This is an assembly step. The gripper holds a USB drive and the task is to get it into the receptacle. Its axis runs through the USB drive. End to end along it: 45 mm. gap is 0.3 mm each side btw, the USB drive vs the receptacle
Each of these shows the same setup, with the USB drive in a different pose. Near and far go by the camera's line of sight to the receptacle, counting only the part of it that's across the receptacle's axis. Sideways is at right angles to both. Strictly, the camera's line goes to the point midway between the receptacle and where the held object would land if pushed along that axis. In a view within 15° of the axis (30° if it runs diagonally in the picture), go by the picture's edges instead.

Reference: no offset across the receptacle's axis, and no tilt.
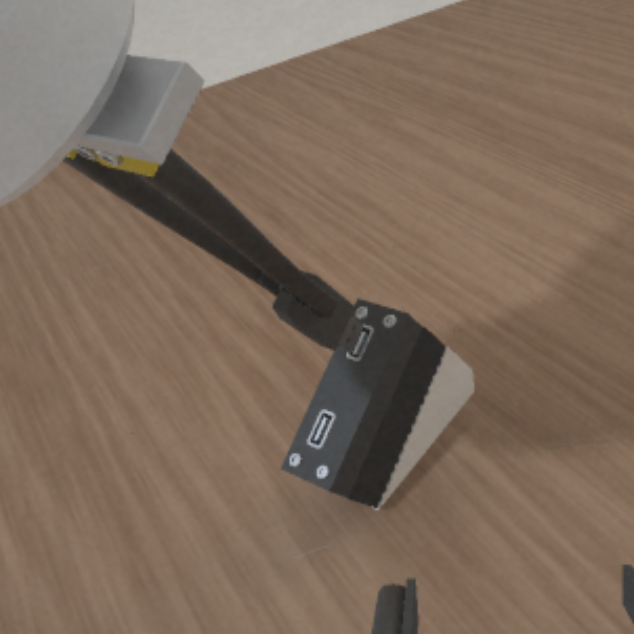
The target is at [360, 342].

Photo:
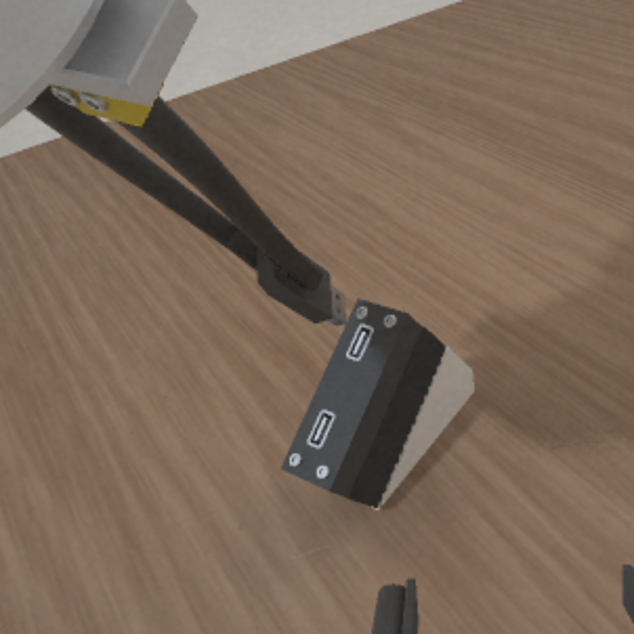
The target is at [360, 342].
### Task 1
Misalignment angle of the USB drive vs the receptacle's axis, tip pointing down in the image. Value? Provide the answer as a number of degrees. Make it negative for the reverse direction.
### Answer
-2.5
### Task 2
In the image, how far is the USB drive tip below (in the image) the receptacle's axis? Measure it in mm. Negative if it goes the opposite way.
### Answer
-5.2
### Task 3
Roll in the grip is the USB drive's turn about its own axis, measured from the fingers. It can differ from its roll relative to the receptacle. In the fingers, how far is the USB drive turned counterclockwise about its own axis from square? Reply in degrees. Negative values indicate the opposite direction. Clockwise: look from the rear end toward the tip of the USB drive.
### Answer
+30.7
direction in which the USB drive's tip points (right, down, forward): [0.40, 0.26, 0.88]

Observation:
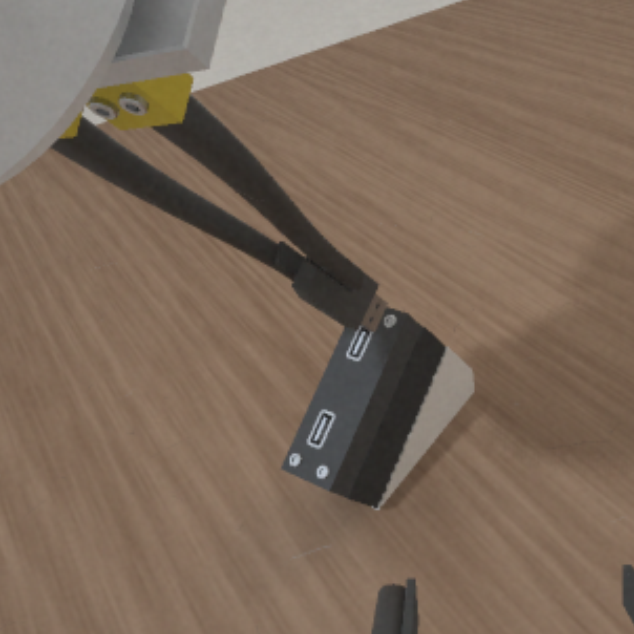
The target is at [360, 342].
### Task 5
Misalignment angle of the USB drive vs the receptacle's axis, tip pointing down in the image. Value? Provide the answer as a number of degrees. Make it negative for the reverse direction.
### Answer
-2.6
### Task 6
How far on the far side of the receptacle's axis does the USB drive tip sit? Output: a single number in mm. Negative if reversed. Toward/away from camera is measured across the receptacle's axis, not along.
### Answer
-9.9
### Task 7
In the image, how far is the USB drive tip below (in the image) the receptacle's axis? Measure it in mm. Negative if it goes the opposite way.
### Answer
-11.7
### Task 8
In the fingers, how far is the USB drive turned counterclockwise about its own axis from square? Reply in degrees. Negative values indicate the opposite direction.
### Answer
-17.1
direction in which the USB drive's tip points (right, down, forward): [0.39, 0.25, 0.89]

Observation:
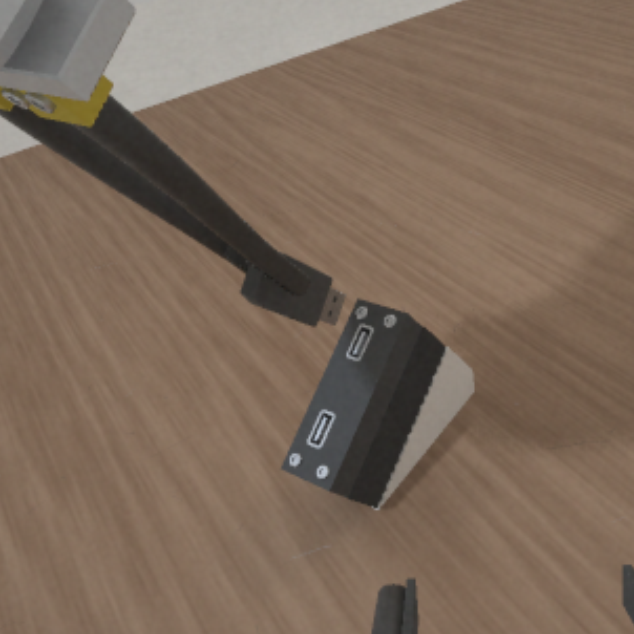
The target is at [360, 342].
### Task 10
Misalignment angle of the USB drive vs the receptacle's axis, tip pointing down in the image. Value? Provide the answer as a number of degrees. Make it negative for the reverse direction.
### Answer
-8.7
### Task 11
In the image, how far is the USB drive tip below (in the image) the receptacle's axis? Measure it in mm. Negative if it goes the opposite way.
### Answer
-4.8
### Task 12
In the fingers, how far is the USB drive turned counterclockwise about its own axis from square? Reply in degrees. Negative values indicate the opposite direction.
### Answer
0.0
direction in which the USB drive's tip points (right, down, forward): [0.44, 0.15, 0.89]

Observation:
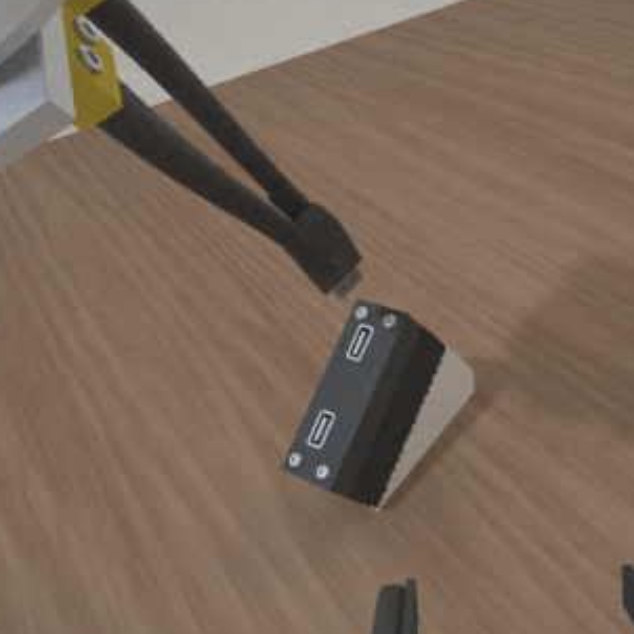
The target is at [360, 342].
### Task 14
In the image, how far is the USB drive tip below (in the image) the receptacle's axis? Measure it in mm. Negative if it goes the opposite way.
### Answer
-14.2
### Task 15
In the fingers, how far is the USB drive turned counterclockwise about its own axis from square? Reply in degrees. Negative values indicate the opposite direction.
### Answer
+25.9
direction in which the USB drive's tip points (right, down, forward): [0.19, 0.28, 0.94]

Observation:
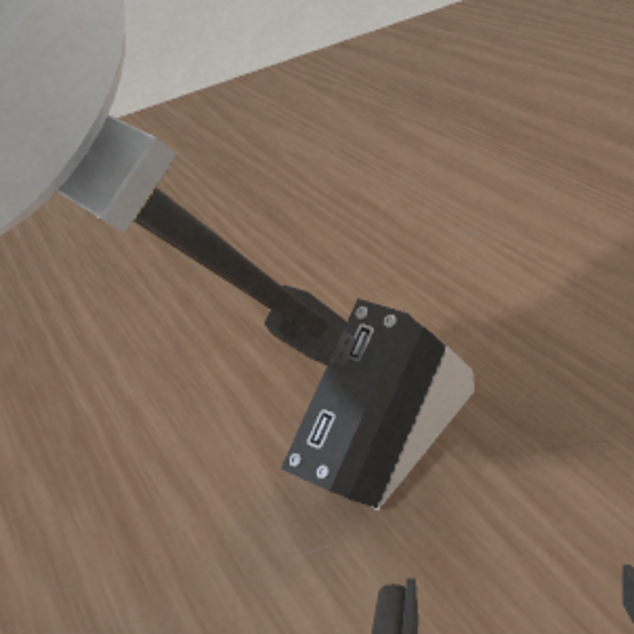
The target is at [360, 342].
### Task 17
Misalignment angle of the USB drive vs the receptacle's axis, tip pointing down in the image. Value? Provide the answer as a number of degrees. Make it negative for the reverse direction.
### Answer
0.0
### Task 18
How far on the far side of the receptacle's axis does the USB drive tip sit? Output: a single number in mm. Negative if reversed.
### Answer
+1.7
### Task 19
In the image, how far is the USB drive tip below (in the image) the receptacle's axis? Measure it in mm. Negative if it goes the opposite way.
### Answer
+6.2
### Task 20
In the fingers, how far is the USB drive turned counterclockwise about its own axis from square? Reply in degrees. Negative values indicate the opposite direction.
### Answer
+9.6
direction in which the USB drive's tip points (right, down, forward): [0.38, 0.29, 0.88]

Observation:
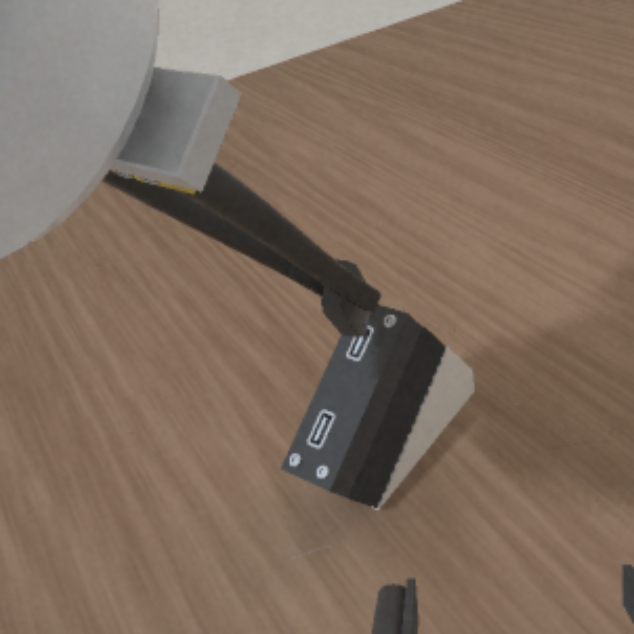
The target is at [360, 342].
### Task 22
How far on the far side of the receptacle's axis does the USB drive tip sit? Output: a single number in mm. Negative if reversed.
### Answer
-3.4
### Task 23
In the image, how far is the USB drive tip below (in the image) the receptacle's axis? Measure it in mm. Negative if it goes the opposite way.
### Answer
-7.0
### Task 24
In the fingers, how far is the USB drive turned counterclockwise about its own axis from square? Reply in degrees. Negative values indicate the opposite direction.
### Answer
+12.1
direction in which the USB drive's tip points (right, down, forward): [0.08, 0.18, 0.98]

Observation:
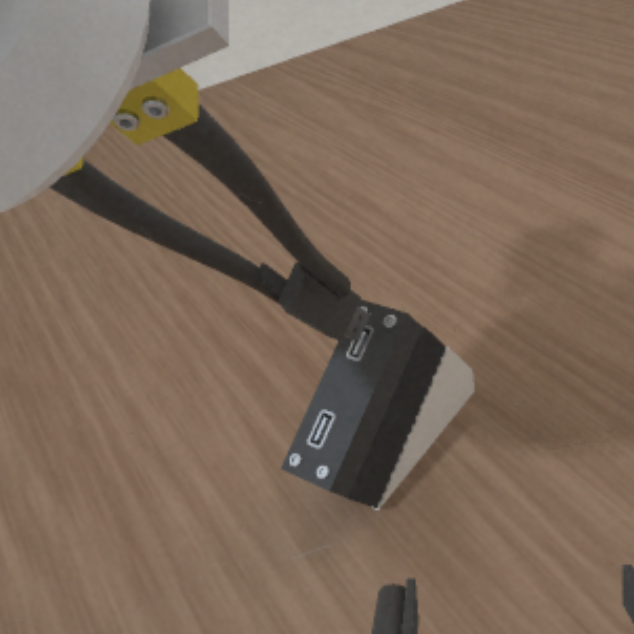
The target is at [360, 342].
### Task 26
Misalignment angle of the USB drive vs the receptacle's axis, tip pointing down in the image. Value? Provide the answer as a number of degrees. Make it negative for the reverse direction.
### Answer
-3.1
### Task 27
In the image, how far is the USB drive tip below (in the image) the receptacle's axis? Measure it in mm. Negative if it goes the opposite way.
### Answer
-4.9
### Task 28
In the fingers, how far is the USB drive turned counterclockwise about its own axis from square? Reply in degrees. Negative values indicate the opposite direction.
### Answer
-31.8
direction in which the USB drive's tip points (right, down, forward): [0.39, 0.24, 0.89]
